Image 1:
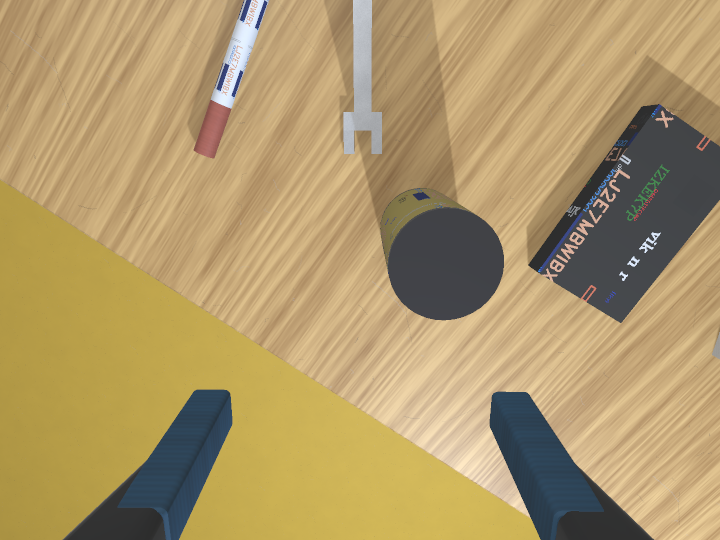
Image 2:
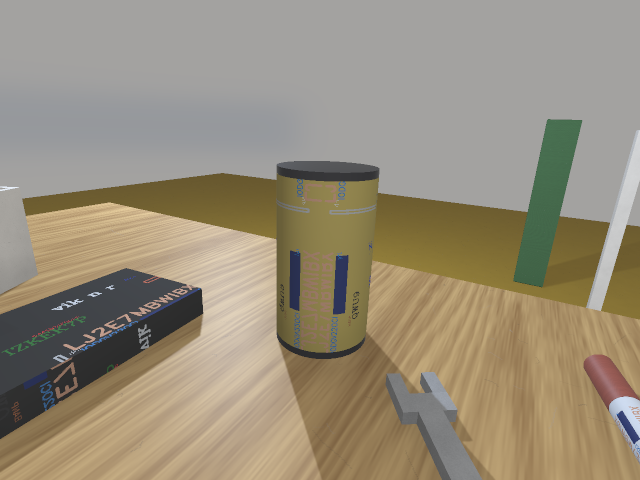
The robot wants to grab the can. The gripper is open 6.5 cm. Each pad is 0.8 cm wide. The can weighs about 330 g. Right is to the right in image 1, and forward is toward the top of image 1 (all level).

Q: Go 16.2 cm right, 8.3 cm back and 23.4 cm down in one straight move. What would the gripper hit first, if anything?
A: Nothing
